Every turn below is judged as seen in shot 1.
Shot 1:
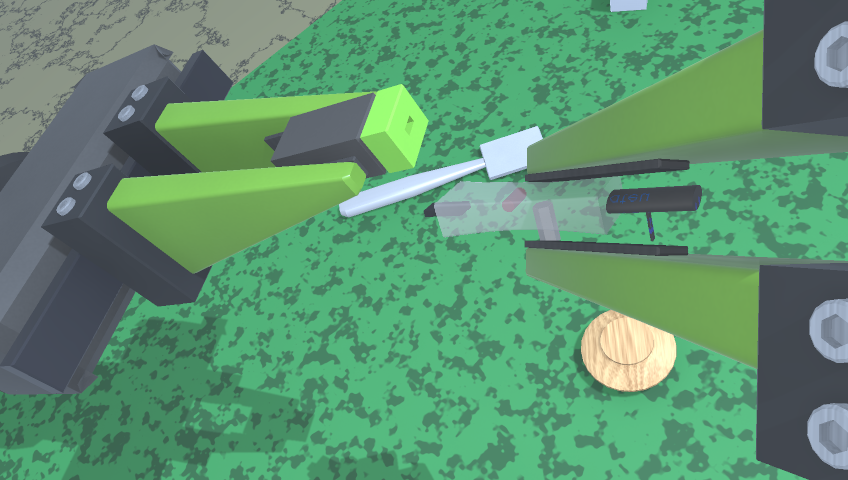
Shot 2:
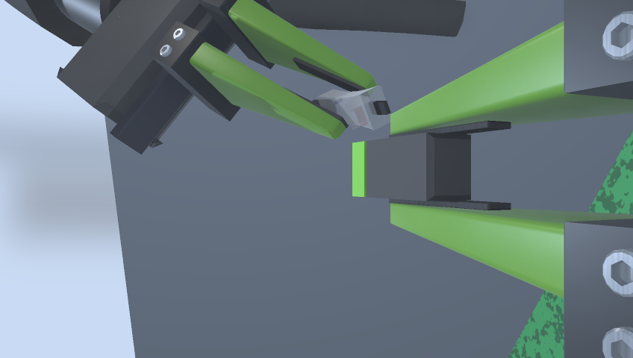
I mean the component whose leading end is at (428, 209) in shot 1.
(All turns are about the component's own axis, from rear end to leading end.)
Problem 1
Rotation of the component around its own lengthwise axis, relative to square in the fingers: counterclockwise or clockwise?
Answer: counterclockwise

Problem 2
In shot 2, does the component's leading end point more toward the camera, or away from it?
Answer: toward
